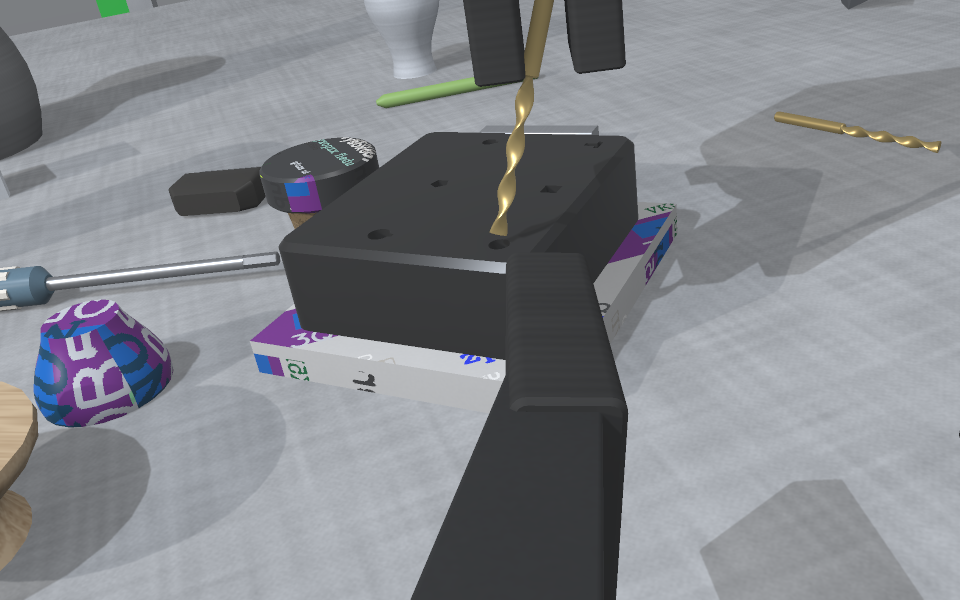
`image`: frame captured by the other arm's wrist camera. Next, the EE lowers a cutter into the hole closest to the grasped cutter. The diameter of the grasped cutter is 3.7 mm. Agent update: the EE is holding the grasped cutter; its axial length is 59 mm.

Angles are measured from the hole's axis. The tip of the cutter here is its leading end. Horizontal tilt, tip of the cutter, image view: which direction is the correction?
Right

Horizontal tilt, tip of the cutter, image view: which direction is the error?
Left

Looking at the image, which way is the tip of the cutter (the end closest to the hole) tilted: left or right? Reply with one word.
left

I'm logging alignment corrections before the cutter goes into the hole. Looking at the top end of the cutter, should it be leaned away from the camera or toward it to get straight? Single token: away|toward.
toward

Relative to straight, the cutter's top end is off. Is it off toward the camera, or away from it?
away

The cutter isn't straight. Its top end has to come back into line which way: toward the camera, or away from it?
toward
